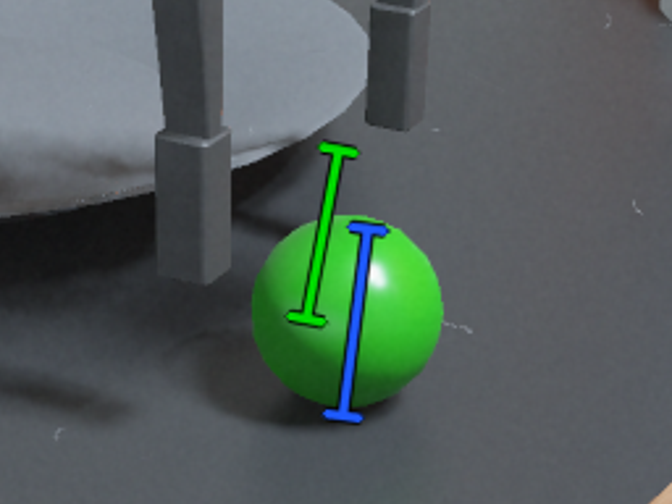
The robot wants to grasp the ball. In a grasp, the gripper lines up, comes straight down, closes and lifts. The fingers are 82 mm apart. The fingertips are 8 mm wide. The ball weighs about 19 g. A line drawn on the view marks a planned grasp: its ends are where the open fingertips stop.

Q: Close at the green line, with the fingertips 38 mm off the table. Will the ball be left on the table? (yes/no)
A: yes
